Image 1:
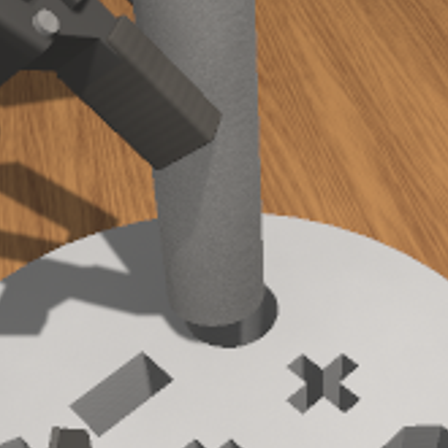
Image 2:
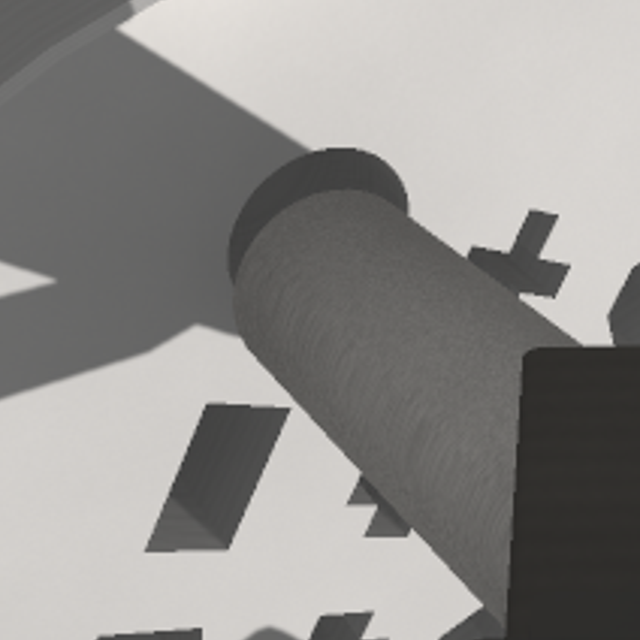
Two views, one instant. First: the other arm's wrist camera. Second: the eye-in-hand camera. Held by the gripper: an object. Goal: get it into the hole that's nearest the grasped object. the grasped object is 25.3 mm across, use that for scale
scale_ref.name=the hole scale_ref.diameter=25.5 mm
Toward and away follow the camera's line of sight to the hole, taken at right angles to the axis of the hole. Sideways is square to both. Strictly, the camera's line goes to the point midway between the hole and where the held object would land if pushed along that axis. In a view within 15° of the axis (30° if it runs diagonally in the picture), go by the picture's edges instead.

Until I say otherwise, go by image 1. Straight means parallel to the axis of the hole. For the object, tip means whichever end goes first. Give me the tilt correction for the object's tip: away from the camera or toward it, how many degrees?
Away from the camera, 7°
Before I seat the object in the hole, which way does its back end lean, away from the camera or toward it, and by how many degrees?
Away from the camera, by 7 degrees.
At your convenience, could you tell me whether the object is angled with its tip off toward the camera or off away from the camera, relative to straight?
Toward
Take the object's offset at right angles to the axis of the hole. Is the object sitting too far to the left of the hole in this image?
Yes
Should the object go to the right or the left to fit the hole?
It should go to the right.
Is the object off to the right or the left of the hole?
It's off to the left.
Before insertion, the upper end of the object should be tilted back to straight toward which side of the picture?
Left
